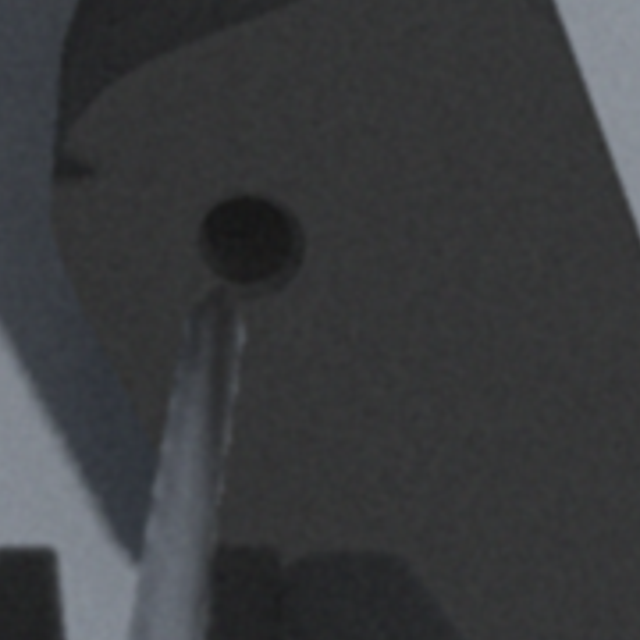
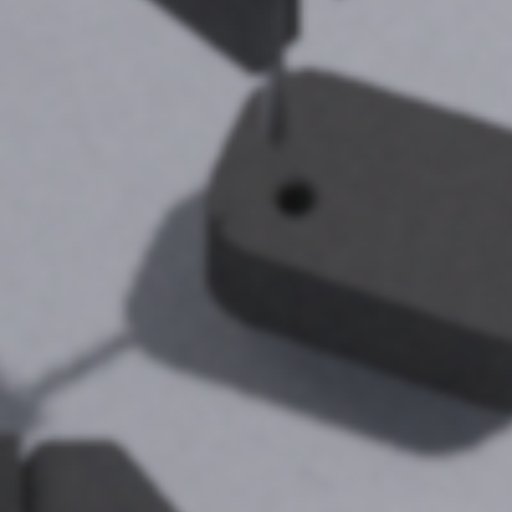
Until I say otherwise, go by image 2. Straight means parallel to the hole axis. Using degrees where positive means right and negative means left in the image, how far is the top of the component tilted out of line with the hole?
-3°

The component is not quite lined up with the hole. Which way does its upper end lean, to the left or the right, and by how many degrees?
To the left, 3°

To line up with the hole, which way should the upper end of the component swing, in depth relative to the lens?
Away from the lens

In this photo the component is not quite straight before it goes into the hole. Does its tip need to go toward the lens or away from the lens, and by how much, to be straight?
Toward the lens, 5°

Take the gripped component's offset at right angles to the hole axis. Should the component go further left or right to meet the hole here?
right

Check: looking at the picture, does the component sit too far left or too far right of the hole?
Too far left

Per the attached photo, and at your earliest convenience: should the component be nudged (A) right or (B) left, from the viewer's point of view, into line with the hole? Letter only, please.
A
